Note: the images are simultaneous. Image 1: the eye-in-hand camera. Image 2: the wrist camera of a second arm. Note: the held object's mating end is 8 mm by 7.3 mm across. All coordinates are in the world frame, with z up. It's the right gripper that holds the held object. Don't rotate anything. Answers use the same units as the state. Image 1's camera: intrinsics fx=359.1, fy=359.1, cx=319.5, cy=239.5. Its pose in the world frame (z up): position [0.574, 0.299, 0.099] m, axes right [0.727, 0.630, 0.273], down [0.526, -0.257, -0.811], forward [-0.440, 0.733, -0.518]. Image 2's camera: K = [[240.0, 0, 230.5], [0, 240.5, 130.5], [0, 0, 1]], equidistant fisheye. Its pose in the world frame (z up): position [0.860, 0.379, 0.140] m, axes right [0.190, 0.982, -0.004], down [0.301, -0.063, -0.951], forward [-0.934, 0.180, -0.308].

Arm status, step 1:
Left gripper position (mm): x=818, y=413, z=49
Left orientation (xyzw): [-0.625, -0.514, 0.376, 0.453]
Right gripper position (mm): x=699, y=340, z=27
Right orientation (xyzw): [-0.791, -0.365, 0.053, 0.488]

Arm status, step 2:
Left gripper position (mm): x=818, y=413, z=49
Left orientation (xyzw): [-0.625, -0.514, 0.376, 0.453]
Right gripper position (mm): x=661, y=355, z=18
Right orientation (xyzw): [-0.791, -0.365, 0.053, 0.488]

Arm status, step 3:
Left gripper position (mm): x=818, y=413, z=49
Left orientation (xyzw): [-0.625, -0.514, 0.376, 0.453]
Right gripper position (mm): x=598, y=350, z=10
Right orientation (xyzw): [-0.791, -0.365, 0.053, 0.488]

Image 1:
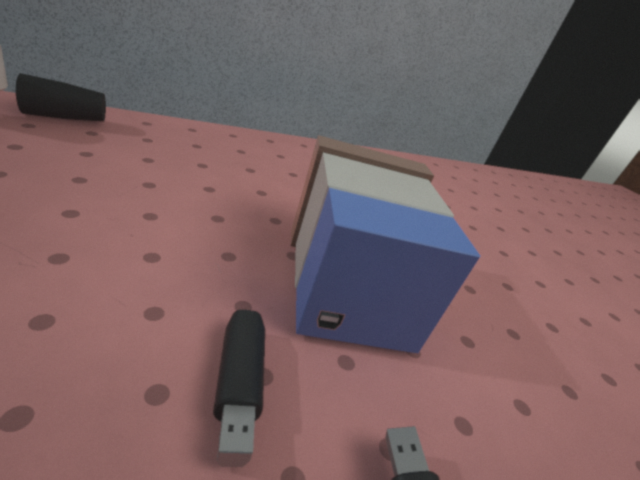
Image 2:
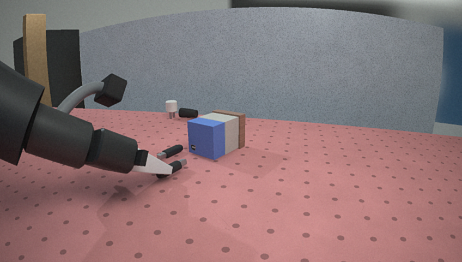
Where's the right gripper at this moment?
x=598, y=350, z=10
